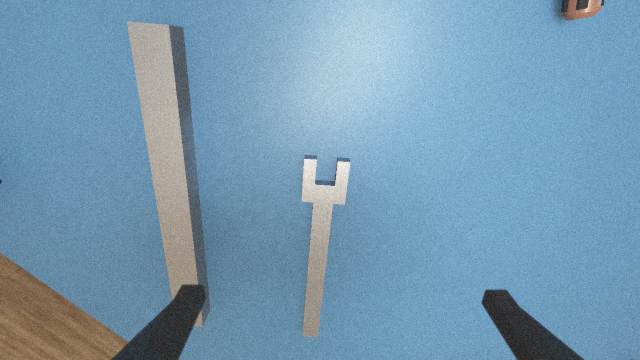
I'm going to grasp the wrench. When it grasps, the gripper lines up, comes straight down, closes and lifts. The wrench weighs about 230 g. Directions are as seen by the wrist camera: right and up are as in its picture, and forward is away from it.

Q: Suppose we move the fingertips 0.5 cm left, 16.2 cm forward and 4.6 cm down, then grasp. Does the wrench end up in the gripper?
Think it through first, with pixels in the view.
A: Open fingertips: (269, 275) and (377, 277)
Their height above the table: 0.6 cm
Way in: clear.
The fingers overlap it by 0.3 cm from their tips.
Width at the pads: 1.4 cm
Once gripped, the pads press on it head-on.
Weight: about 230 g
Center of mass: (318, 250), 2.7 cm horizontally from the middle of where it's gripped
The pads can hold that.
Answer: Yes.

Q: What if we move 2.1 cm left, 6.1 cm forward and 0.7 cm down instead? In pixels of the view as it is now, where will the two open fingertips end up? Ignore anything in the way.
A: (209, 262) and (383, 265)

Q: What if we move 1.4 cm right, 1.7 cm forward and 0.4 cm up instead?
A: (257, 264) and (494, 268)

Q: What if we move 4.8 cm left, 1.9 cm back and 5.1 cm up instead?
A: (9, 137) and (348, 143)

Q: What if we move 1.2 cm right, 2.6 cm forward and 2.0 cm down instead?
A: (256, 315) and (476, 319)

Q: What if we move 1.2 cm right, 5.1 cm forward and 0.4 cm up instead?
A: (267, 246) and (451, 249)

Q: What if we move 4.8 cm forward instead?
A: (241, 256) and (431, 259)

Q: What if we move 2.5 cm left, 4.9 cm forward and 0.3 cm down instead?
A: (193, 261) and (382, 264)
